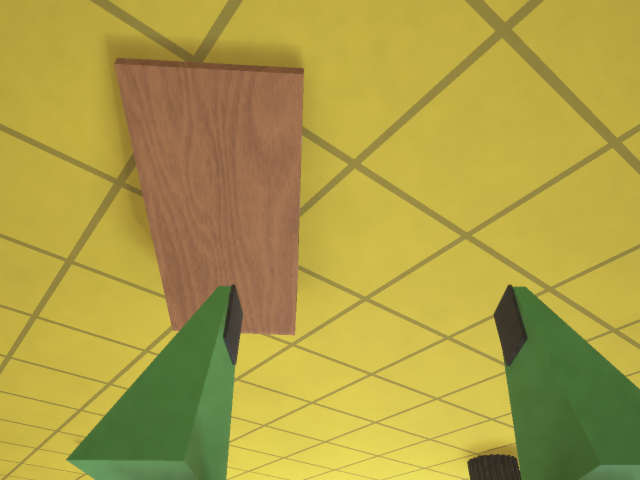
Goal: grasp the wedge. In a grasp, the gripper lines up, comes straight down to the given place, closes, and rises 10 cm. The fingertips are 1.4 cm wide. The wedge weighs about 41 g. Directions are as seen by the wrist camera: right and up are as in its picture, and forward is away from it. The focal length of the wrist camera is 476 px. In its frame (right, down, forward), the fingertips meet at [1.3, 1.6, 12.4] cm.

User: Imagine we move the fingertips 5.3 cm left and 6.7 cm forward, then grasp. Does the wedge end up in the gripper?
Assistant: Yes.
